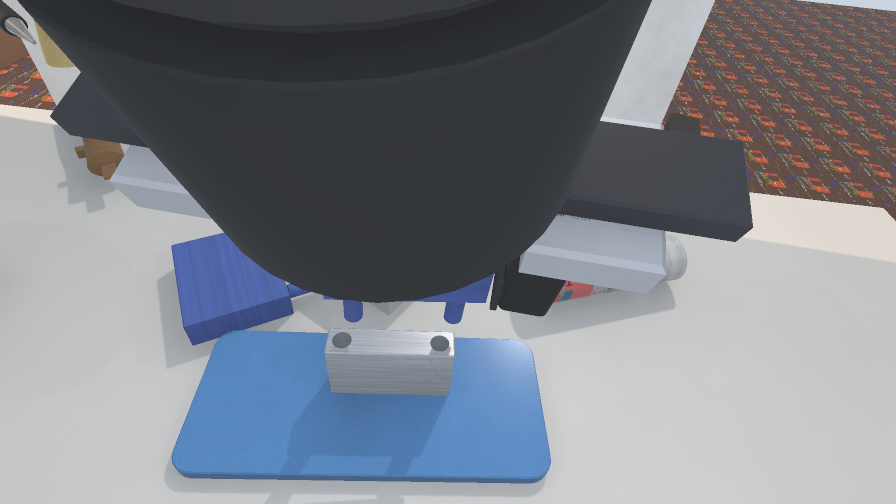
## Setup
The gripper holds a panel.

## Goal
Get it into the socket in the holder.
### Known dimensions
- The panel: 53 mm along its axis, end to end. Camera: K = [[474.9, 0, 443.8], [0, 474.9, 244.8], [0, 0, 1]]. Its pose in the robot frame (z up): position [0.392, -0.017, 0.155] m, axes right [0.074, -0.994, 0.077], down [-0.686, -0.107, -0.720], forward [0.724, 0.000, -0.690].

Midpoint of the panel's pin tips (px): (403, 316)
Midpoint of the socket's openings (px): (391, 341)
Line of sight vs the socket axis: 34.6°
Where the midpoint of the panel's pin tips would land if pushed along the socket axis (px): (403, 331)

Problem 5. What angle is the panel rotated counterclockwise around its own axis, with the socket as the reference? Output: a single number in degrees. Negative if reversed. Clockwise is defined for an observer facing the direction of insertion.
2.7

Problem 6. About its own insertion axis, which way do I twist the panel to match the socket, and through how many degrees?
Clockwise, through 2.7 degrees.

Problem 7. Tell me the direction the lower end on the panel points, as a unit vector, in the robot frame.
[0.04, 0.04, -1.00]

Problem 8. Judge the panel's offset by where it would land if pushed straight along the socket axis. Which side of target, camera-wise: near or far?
Far.

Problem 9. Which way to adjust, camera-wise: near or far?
Near.

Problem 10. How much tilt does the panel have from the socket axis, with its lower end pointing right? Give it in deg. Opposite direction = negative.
-1.8

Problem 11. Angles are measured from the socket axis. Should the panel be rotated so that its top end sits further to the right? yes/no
no

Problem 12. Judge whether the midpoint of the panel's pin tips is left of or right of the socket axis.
Right

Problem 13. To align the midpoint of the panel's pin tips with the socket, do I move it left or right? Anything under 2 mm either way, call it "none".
Left

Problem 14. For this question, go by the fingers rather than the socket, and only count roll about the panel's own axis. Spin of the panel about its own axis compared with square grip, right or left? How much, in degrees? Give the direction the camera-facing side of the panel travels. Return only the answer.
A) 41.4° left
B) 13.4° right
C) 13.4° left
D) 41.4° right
B

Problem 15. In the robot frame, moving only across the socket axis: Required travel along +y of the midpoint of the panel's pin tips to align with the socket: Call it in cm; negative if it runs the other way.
0.32

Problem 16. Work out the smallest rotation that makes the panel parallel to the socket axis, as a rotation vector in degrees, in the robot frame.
[-2, 2, 0]

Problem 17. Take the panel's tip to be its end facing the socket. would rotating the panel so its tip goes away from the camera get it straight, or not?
no
